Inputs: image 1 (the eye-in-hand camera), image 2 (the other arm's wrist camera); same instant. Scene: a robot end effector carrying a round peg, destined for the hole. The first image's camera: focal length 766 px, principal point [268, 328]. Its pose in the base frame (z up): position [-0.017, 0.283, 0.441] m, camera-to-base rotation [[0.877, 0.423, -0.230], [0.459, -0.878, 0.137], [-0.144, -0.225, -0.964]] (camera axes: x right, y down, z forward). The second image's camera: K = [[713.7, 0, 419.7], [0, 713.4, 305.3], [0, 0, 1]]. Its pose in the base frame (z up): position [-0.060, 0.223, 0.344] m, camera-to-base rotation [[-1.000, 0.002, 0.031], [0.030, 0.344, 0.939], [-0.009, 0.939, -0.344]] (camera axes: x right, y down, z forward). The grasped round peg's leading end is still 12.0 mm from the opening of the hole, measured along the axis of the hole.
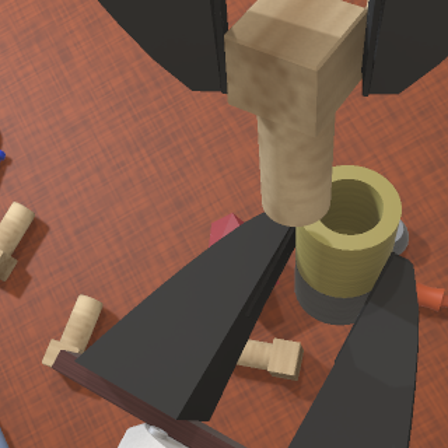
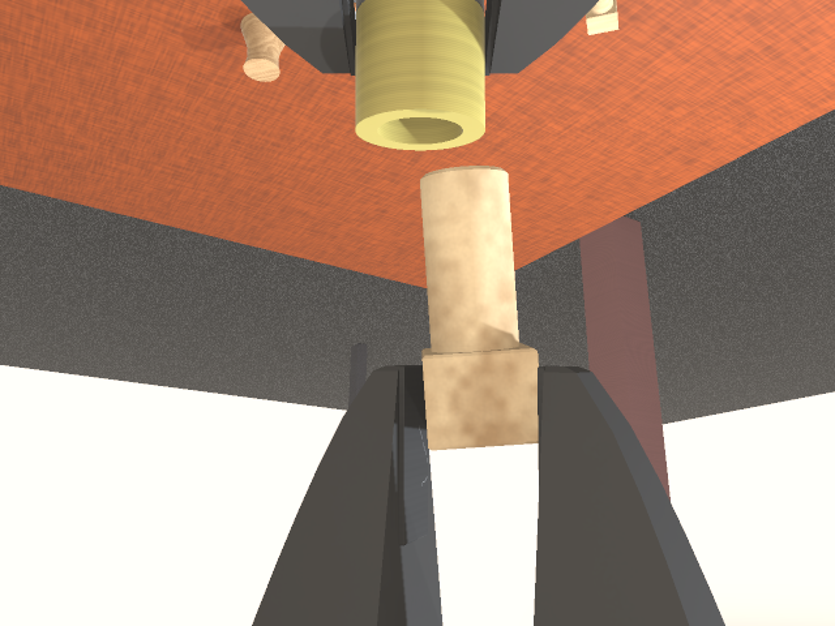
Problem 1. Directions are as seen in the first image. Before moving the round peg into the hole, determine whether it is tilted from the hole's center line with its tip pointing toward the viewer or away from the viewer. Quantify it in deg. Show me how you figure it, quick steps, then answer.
If it were straight, the round peg would be seen about 37° from end-on
It's seen about 42° from end-on
Its tail end leans 42 - 37 = 5° away from the viewer, so its tip points toward the viewer
Final answer: toward, 5°
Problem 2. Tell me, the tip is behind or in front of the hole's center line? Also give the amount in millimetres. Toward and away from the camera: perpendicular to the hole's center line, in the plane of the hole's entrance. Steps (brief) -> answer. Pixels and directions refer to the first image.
The first image: tip at [296, 202], hole at [349, 206]
The second image: tip at [463, 173], hole at [420, 131]
Let g be the gap along the axis, d the offset away from the first image's camera, and s the offset to the right in the first image
s ≈ -12.6 mm
In the first image it looks -0.6 mm out along the axis: 0.6 g + 0.8 d + 0.04 s = -0.6
In the second image it looks 7.3 mm out along the axis: 0.95 g + 0.28 d + 0.13 s = 7.3
Solving: g = 12.1 mm, d = -9.2 mm
Final answer: in front, 9.2 mm
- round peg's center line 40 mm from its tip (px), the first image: [296, 54]
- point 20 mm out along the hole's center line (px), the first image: [356, 152]
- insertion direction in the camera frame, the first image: [0.01, 0.46, 0.89]
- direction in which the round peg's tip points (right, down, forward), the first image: [0.03, 0.54, 0.84]
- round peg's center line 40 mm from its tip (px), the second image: [478, 397]
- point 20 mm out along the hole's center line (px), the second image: [420, 231]
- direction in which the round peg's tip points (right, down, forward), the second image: [-0.07, -1.00, 0.00]
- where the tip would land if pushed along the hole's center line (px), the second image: [463, 108]
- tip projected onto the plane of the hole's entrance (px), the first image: [295, 232]
